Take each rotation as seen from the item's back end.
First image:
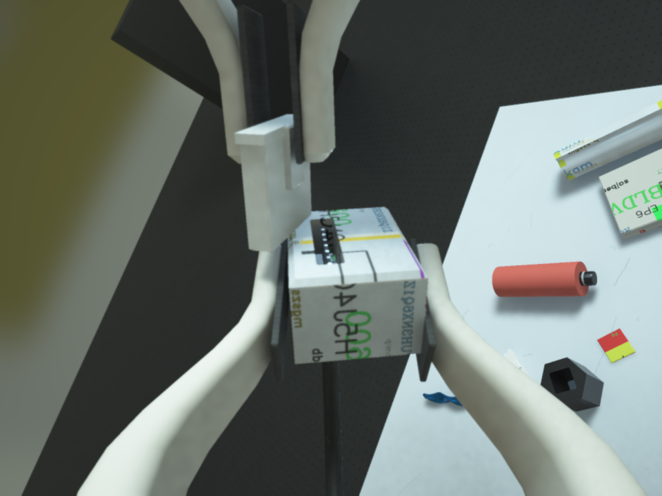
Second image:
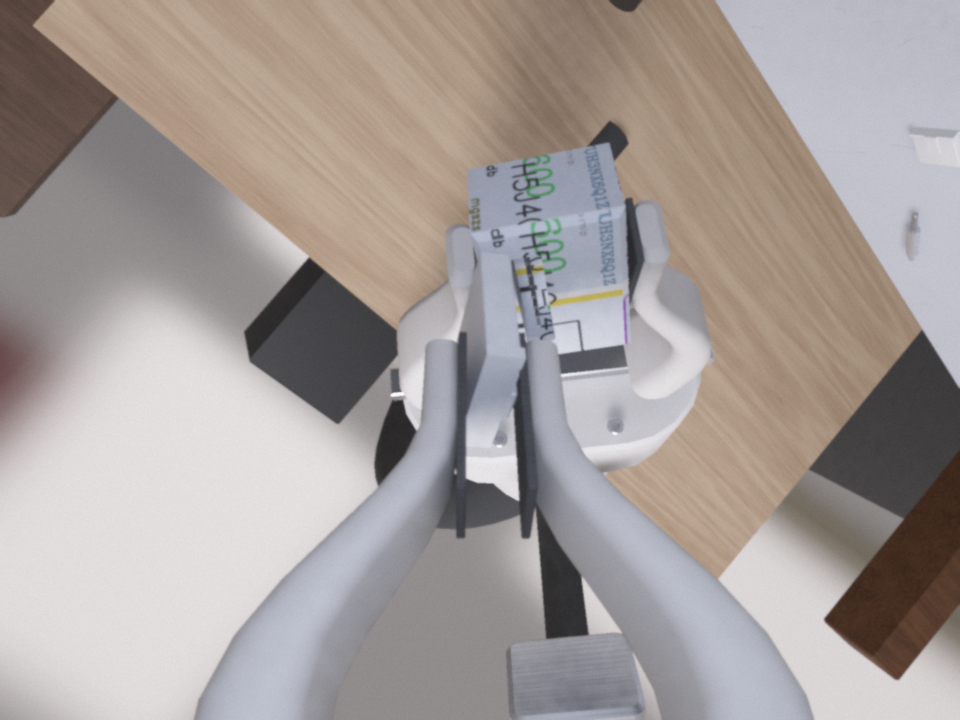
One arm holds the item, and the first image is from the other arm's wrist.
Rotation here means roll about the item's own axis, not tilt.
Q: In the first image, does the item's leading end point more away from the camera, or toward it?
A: Away
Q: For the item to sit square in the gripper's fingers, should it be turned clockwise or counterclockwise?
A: Counterclockwise
